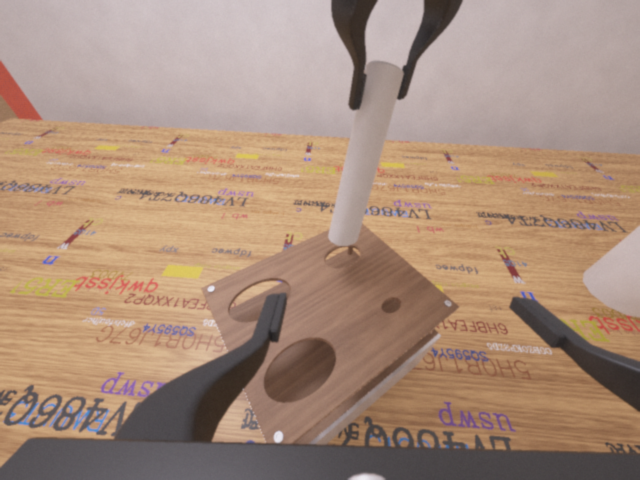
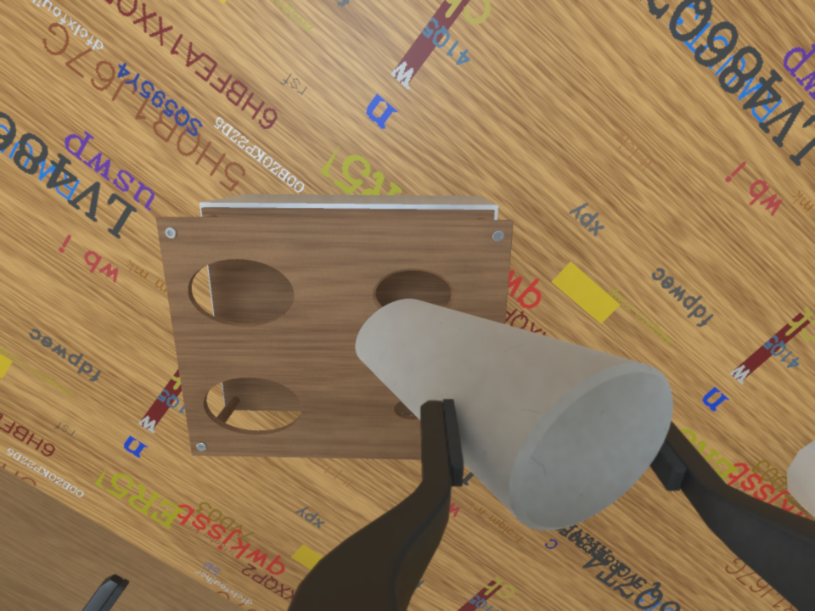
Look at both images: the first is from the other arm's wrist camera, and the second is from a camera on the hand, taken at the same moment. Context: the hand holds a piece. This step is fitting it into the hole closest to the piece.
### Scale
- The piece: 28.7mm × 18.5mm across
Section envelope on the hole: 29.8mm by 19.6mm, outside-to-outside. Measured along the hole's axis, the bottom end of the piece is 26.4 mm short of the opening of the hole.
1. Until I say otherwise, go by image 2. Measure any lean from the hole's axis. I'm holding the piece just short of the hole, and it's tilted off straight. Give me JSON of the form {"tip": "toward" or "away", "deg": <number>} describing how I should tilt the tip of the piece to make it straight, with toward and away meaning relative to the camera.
{"tip": "toward", "deg": 12}
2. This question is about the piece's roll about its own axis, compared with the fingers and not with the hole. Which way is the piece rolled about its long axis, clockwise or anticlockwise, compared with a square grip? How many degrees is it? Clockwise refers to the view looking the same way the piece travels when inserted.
Anticlockwise, 33 deg
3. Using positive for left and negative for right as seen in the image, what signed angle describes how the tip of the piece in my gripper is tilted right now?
18°
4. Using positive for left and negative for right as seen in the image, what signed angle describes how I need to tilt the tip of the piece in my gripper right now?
-18°
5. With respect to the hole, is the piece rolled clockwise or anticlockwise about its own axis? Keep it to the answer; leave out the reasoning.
Anticlockwise
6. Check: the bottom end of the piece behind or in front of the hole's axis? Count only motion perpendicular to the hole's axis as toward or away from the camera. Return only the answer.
Behind
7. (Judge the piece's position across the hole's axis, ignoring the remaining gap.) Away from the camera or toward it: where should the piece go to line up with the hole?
Toward it
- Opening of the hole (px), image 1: (343, 255)
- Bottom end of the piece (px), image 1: (343, 237)
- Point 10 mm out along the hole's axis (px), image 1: (344, 246)
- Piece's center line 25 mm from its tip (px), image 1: (352, 201)
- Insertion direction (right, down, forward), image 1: [-0.03, 0.71, 0.71]
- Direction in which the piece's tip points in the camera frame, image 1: [-0.18, 0.89, 0.42]
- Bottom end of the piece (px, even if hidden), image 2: (393, 331)
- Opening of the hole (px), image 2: (413, 295)
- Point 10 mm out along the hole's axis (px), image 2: (413, 303)
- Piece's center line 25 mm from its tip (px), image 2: (418, 345)
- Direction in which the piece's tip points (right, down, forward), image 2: [-0.30, -0.10, 0.95]
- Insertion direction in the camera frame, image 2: [0.02, -0.30, 0.96]
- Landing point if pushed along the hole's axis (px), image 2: (395, 307)
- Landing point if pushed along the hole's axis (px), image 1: (339, 263)
